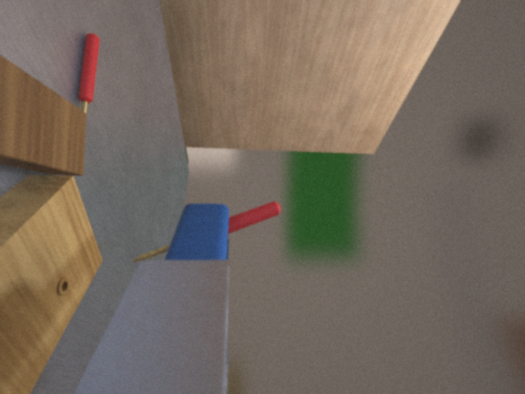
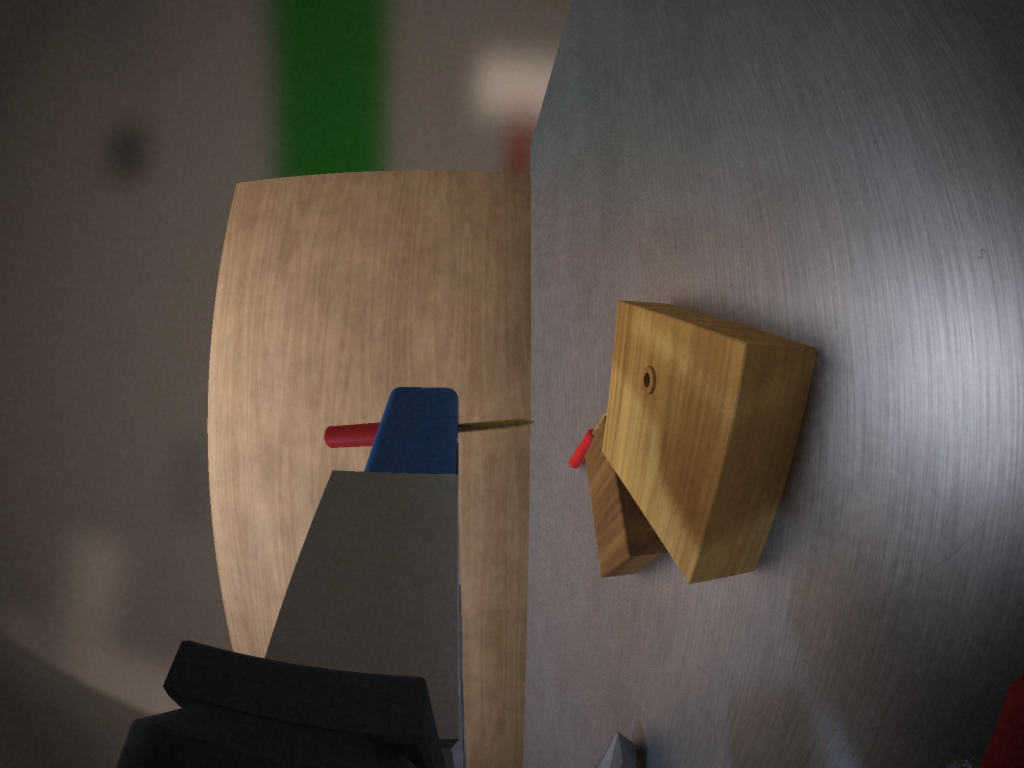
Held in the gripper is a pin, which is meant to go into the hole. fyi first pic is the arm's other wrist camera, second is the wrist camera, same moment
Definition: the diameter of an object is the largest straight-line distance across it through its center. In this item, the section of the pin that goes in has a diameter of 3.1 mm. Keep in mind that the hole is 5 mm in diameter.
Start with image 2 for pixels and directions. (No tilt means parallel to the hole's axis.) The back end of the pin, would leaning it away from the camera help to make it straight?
No
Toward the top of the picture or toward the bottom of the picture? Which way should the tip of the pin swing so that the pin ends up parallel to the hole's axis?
Down
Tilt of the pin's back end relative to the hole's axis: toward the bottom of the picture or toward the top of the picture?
Down
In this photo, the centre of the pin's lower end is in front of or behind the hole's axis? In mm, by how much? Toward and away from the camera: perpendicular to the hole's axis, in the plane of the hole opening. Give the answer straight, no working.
Behind, 7 mm
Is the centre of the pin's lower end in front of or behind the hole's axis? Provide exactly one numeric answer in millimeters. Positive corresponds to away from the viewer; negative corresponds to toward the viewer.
7
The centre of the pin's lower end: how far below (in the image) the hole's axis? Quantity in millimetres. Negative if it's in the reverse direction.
13
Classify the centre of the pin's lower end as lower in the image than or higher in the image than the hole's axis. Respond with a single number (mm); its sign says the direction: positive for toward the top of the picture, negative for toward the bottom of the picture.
-13
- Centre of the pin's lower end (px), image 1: x=132, y=261
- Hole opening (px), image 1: x=64, y=286
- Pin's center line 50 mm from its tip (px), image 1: x=226, y=226
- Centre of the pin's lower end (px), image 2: x=534, y=421
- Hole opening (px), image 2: x=646, y=380
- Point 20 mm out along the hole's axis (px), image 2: x=587, y=379
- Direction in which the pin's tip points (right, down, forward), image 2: [0.96, -0.11, -0.25]
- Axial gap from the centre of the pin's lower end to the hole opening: 36 mm
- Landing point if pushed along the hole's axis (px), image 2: x=638, y=421
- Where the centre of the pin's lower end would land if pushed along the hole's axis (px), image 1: x=57, y=261
